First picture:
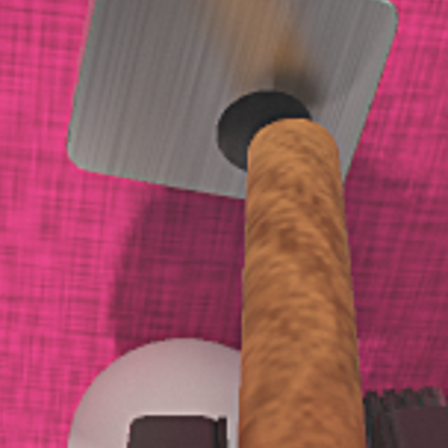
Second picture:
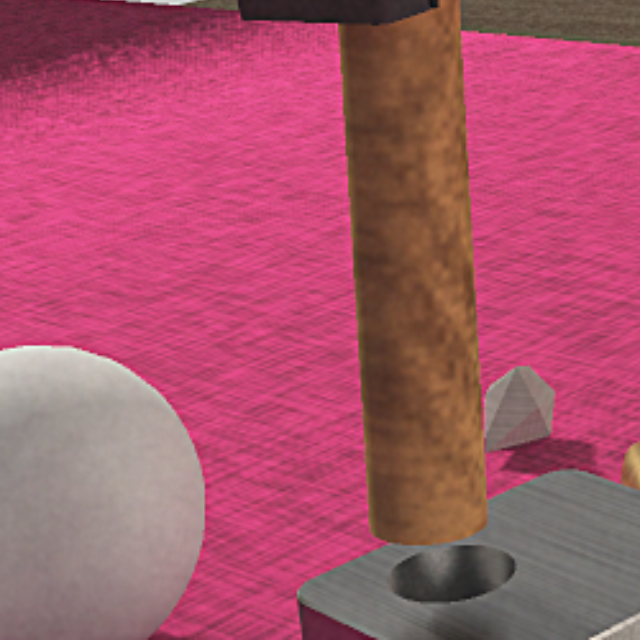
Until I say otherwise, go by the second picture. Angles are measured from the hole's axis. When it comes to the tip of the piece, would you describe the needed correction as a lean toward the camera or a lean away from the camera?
Away

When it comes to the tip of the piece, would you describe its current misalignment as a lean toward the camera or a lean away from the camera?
Toward

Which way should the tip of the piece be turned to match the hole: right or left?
Right

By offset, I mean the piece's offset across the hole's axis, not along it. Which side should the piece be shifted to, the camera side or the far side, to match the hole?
The far side, 3.1 mm.

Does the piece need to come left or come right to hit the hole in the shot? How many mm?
Right, 2.0 mm

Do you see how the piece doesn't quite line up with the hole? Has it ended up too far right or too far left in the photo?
It's ended up too far left.
